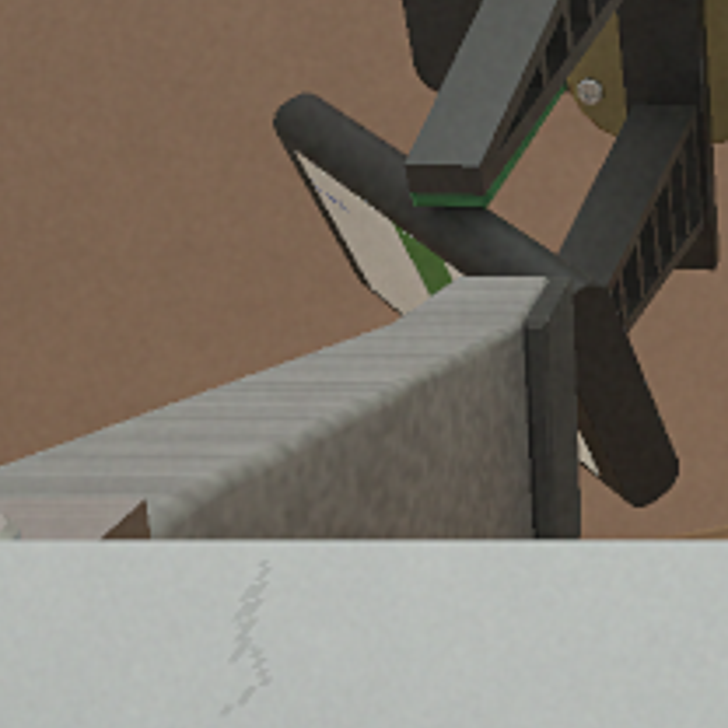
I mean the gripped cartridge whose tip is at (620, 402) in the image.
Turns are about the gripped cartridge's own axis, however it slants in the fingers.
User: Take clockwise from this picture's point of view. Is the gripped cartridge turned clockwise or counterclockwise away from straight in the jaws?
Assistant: Counterclockwise
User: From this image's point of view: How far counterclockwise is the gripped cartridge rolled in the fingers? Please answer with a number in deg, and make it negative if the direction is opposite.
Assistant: 15
